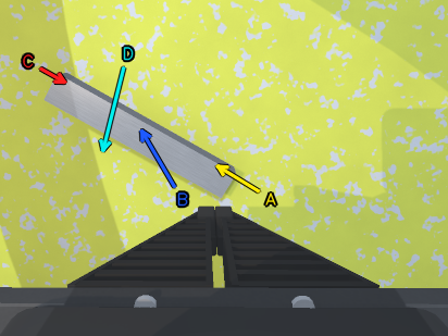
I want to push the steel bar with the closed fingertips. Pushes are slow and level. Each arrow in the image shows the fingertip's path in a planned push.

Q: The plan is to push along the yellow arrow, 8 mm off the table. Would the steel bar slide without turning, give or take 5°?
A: Yes
